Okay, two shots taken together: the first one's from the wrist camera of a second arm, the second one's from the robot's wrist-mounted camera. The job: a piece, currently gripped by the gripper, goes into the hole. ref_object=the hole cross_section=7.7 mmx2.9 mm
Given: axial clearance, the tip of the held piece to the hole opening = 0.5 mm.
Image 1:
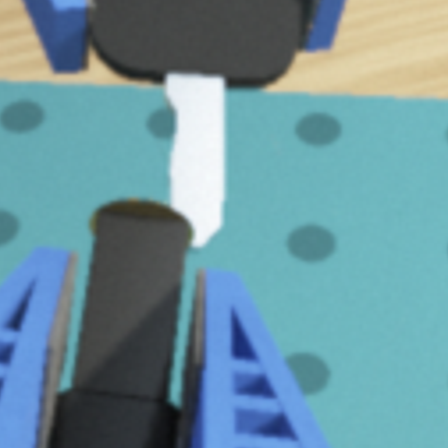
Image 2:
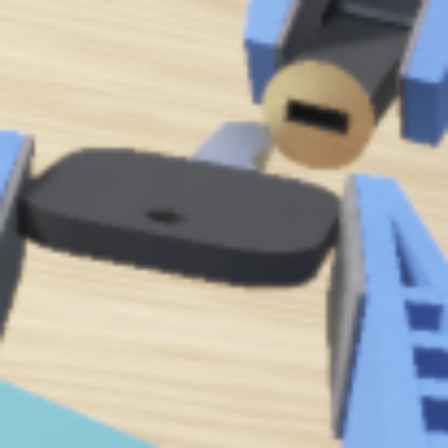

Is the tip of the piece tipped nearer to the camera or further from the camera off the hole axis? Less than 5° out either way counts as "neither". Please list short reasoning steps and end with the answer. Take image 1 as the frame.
Tip at [190, 248]
30 mm back along its center line: [195, 39]
If it were straight, that would be at [211, 67]
The difference has a component of 28.8 px nearer to the camera
At about 4.9 px/mm, that's 28.8 / 4.9 = 5.9 mm
Its back end leans asin(5.9 / 30) = 11° that way, so its tip points further from the camera
Answer: Further
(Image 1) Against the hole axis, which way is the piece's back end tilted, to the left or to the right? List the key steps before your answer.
Tip at [190, 248]
30 mm back along its center line: [195, 39]
If it were straight, that would be at [211, 67]
The difference has a component of 19.9 px to the left
At about 7.46 px/mm, that's 19.9 / 7.46 = 2.7 mm
Its back end leans asin(2.7 / 30) = 5° that way, so its tip points to the right
Answer: Left
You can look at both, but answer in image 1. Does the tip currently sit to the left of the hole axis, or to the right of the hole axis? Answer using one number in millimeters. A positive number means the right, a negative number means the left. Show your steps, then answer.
Tip at [190, 248], hole at [142, 229]
Gap along the axis ≈ 0.5 mm
Pushed straight in, it lands at [190, 252]
Its miss has a component of 50.5 px to the right
Scale that way ≈ 8.1 px/mm
Offset = 50.5 / 8.1 = 6.2 mm
Answer: 6.2
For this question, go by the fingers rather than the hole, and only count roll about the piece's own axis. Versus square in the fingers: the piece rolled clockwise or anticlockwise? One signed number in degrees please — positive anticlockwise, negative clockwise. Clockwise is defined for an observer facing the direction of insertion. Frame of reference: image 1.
-1
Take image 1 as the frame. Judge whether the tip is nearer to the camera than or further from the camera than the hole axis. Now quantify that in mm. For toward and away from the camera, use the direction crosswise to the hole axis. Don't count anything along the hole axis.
3.6 mm further
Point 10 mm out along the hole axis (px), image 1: [151, 165]
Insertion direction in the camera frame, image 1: [-0.08, 0.84, -0.54]
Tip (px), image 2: [259, 133]
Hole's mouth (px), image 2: [317, 116]
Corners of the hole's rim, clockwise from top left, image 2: [286, 97], [351, 112], [347, 136], [283, 120]
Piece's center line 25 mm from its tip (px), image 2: [214, 182]
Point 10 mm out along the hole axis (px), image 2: [292, 149]
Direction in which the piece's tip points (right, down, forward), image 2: [0.14, -0.23, 0.96]
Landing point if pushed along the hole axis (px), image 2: [260, 131]
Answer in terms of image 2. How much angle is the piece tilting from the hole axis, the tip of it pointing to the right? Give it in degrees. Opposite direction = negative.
-7
